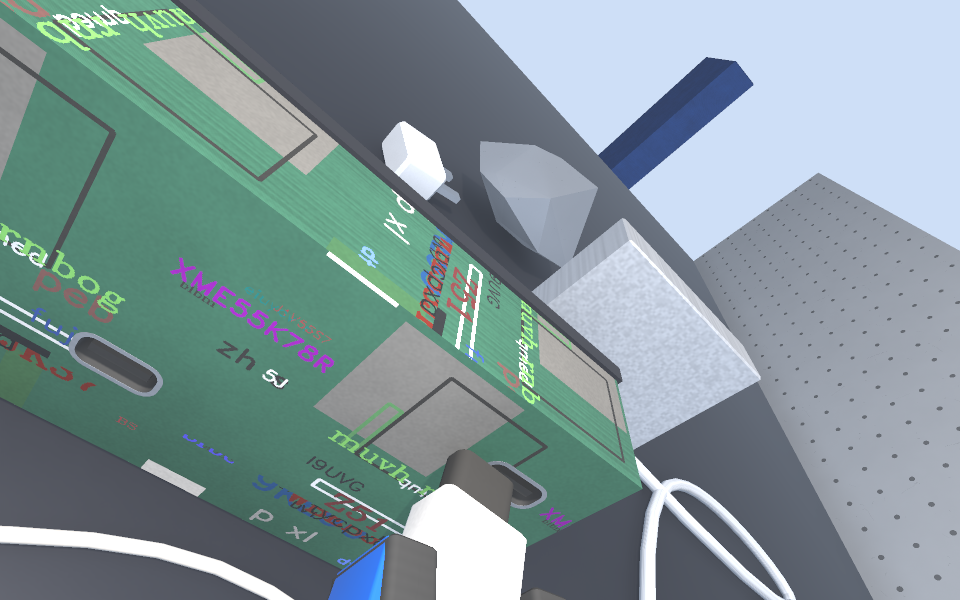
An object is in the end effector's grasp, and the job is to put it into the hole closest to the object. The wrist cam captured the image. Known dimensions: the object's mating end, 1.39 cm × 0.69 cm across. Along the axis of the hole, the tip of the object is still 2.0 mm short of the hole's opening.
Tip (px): (480, 472)
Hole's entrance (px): (510, 485)
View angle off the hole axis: 54 degrees
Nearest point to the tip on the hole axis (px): (510, 494)
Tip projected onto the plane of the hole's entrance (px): (481, 464)
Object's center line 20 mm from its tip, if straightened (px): (472, 578)

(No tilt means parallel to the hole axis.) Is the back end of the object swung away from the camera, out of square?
No

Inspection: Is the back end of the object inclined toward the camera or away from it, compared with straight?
The back end is inclined 2° toward the camera.

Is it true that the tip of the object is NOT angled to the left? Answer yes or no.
yes

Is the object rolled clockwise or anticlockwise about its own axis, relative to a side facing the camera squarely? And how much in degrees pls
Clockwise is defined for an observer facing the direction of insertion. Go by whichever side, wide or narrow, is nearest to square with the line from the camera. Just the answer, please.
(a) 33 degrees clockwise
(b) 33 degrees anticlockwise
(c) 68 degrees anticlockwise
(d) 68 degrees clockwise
a

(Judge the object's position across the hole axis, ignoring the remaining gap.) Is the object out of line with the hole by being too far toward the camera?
Yes

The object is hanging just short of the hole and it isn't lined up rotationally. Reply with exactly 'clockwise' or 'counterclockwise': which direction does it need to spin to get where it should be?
clockwise

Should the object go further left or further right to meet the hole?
right

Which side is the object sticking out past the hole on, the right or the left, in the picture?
left
